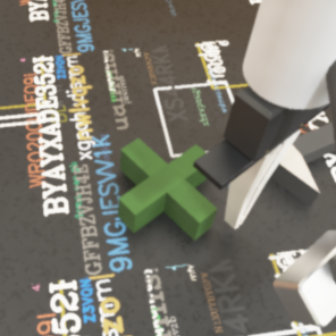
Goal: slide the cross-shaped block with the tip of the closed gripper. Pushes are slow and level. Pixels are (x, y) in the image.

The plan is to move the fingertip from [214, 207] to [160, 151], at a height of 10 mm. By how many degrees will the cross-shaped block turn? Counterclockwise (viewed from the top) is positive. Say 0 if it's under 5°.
50
